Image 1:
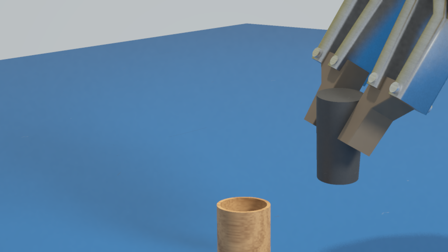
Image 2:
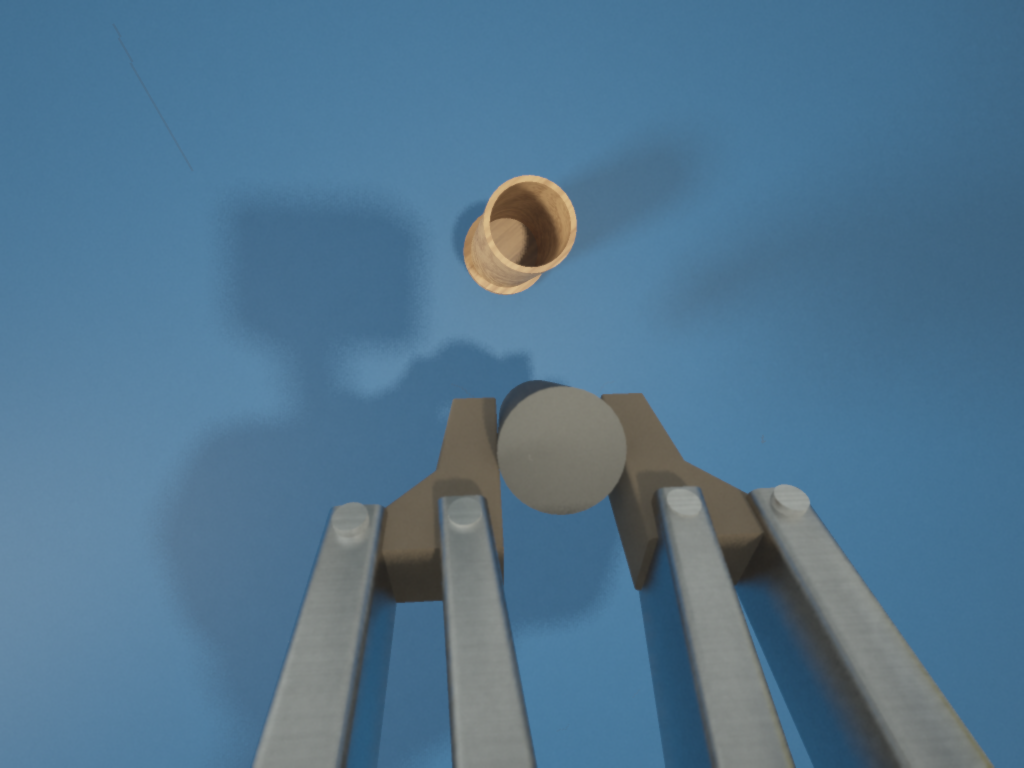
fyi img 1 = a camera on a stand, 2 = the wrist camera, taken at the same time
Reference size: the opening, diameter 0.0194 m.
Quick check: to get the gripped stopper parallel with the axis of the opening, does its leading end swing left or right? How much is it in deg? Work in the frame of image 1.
1 deg right
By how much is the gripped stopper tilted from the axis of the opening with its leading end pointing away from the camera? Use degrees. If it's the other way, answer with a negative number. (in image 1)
+7
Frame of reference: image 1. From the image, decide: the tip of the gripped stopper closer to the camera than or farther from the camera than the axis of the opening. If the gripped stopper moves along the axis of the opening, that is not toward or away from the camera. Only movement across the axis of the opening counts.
Farther
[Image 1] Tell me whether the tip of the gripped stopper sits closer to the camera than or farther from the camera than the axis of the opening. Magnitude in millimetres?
21.2 mm farther
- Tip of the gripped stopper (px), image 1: (337, 176)
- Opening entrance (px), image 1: (243, 204)
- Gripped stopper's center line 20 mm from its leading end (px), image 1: (339, 132)
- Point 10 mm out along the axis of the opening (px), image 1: (243, 180)
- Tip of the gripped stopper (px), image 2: (537, 418)
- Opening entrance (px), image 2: (530, 224)
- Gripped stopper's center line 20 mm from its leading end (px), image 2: (548, 432)
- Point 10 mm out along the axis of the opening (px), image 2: (540, 214)
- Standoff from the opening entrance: 6.2 mm
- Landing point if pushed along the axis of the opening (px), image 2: (531, 413)
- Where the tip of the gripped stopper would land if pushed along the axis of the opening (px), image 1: (337, 190)
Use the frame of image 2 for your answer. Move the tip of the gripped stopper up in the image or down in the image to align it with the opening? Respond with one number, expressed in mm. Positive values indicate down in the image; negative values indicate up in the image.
-44.6
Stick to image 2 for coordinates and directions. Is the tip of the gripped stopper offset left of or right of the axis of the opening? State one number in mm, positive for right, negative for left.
+0.4
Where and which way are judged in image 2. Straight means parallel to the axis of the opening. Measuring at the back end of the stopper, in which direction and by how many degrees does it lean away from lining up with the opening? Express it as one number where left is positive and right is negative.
+6°
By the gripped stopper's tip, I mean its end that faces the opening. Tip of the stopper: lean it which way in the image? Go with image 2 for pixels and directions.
Left
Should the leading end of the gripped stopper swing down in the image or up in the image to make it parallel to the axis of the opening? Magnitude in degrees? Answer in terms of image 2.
2 deg up
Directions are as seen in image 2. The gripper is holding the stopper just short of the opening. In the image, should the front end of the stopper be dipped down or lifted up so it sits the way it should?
up
